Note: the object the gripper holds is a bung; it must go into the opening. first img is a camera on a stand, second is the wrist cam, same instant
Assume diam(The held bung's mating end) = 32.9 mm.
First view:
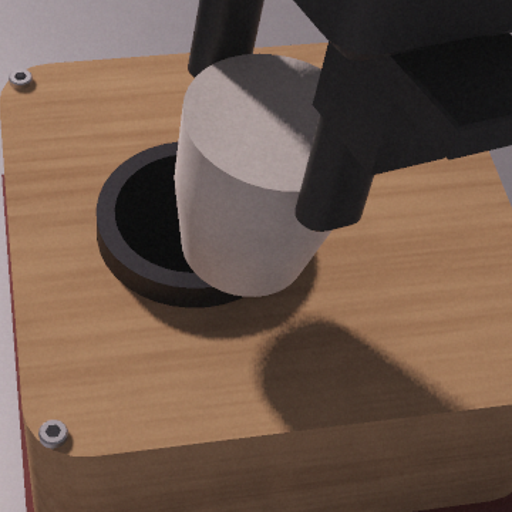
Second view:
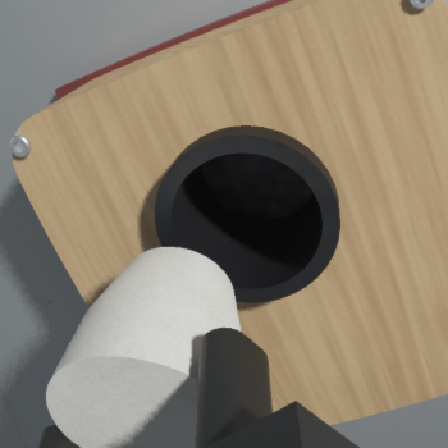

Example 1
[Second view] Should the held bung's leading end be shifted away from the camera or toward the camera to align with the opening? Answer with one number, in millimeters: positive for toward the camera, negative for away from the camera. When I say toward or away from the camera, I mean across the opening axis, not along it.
17.1
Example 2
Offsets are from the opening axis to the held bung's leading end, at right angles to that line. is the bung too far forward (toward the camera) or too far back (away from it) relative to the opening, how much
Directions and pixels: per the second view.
too far back, 17.1 mm
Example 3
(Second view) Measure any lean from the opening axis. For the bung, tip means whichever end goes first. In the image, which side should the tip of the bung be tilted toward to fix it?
Right
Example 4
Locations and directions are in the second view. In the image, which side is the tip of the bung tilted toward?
Left
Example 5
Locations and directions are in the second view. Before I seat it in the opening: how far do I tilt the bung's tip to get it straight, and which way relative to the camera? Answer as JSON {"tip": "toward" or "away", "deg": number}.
{"tip": "away", "deg": 5.5}
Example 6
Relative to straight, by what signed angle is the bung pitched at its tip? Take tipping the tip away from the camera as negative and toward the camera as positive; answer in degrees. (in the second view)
+5.5°
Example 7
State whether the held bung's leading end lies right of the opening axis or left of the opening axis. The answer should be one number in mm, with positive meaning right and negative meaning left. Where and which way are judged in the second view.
-9.4
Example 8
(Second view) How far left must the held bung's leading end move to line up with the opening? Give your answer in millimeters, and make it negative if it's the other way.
-9.4
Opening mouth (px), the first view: (193, 210)
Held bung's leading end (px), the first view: (243, 246)
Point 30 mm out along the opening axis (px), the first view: (198, 111)
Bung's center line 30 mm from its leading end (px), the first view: (271, 144)
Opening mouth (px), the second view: (245, 225)
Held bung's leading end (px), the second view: (177, 293)
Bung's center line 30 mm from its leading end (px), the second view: (149, 397)
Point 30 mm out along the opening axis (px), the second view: (225, 302)
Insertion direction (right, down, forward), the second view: [0.04, -0.31, 0.95]
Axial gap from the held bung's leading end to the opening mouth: 8.8 mm
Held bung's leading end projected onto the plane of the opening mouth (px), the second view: (185, 272)
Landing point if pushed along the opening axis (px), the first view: (241, 274)
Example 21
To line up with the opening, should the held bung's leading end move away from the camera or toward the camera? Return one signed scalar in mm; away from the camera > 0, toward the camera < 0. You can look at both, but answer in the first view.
16.2
